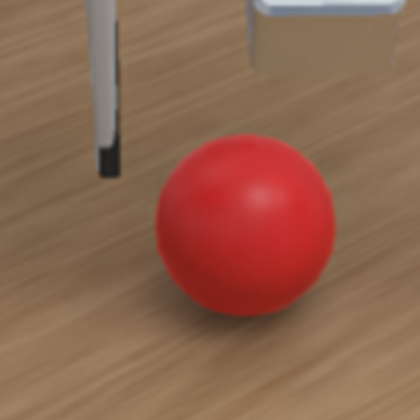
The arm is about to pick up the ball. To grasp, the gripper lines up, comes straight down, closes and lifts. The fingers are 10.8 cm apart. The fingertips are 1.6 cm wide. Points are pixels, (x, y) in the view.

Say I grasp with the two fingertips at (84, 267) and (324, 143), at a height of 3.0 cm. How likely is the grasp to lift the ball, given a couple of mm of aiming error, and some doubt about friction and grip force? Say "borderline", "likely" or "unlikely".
likely
